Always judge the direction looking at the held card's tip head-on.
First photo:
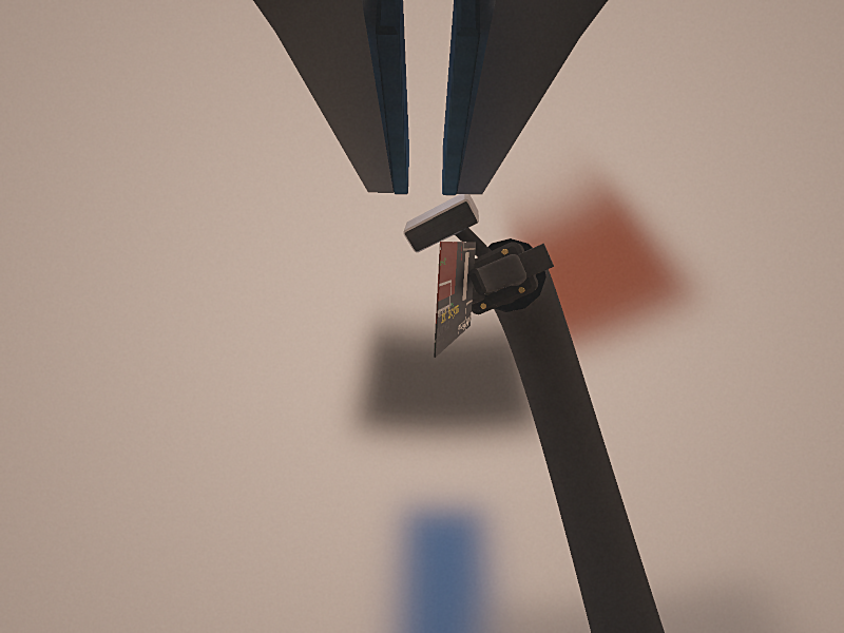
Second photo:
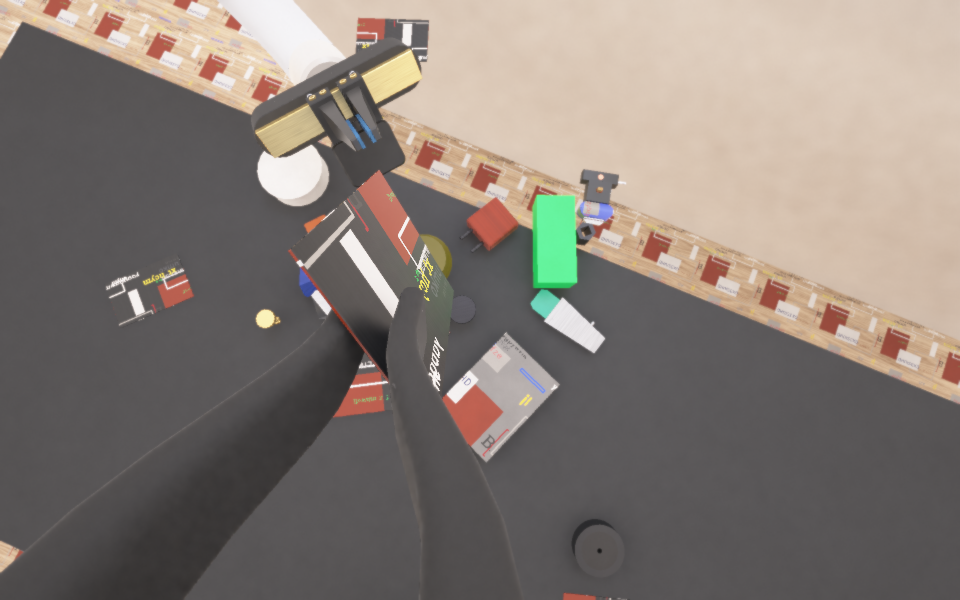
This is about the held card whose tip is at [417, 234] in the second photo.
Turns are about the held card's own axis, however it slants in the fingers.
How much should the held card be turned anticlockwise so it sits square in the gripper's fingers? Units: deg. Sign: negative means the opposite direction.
+28
